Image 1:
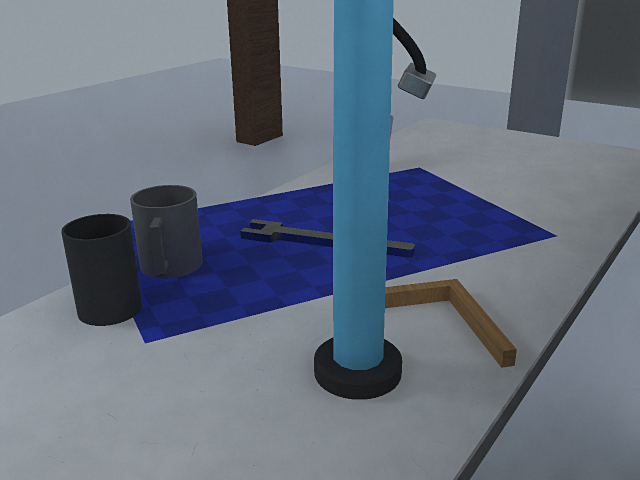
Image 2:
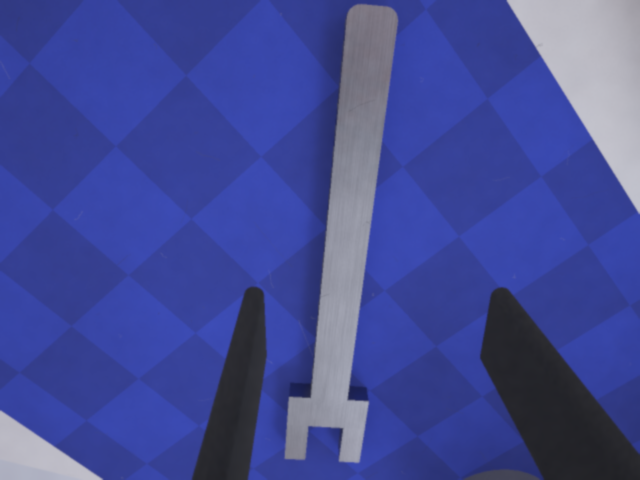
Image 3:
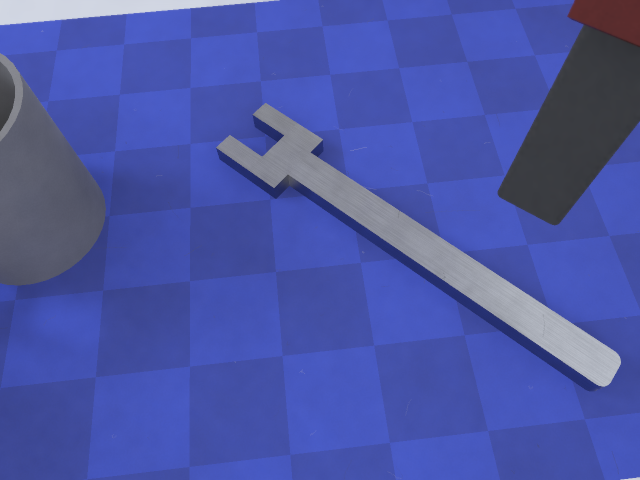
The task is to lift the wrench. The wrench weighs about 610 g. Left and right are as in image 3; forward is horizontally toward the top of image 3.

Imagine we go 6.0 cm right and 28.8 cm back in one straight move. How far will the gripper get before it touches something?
All the way
